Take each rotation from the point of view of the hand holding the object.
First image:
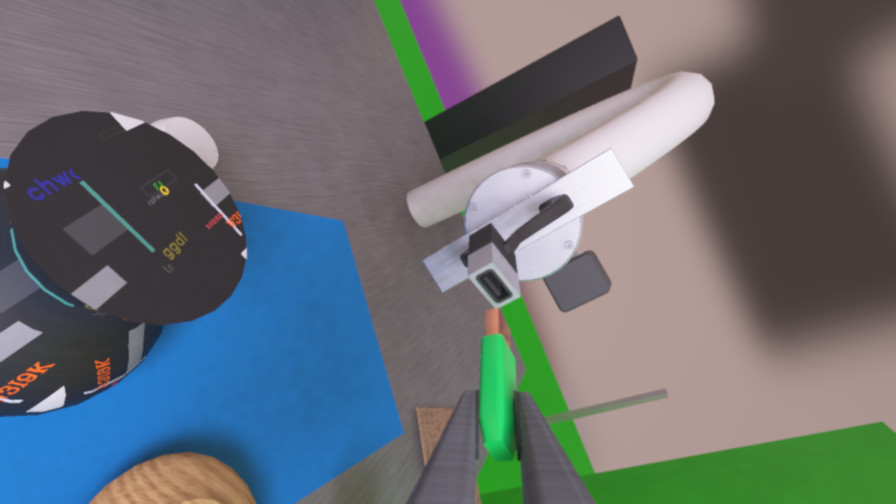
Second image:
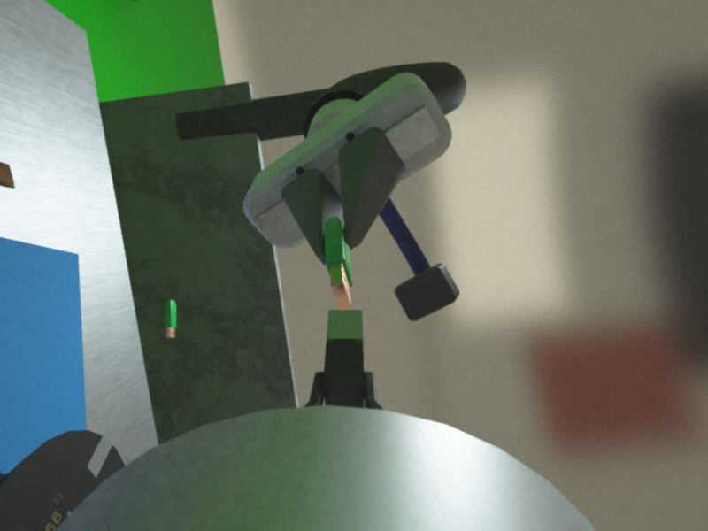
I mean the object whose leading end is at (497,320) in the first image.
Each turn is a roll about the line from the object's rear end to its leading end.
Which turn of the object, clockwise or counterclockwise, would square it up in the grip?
Clockwise

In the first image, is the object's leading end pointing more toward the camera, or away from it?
Away

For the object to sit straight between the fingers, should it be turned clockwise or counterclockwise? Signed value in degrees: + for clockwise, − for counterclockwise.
+21
